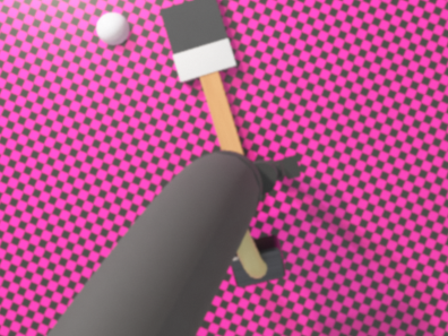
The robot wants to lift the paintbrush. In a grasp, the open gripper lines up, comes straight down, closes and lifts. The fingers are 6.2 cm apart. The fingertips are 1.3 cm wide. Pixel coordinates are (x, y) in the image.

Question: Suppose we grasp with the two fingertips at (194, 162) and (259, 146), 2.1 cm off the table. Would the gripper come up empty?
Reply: Yes.
